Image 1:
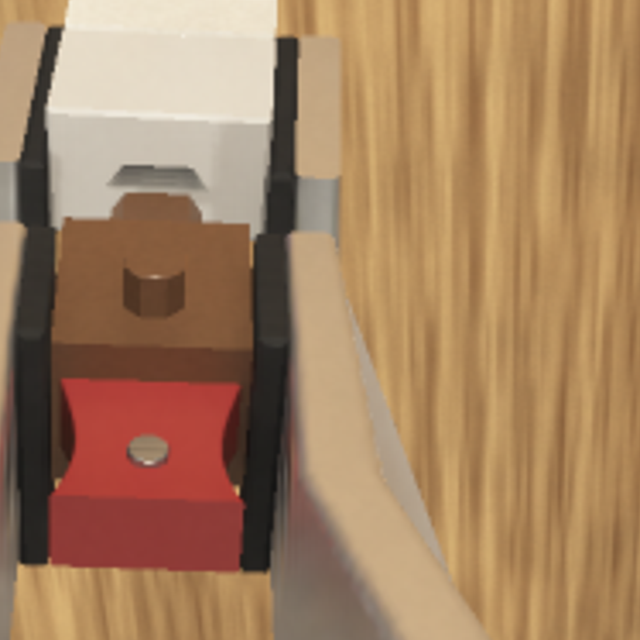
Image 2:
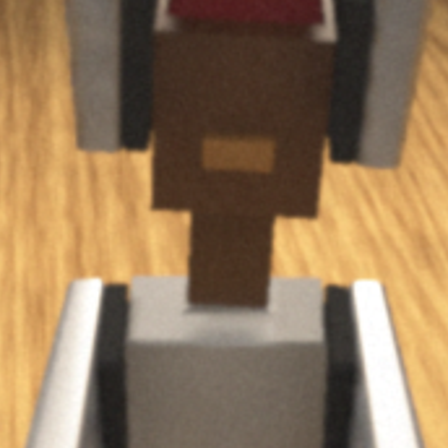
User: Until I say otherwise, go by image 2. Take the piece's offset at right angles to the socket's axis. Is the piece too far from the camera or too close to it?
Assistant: Too close to the camera, by 1 mm.
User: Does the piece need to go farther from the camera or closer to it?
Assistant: Farther from the camera, by 1 mm.
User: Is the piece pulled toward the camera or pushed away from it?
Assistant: pulled
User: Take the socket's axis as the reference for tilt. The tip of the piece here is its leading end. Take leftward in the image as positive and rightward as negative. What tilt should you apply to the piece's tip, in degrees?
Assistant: -3°
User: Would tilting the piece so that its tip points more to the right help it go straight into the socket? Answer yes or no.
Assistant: yes
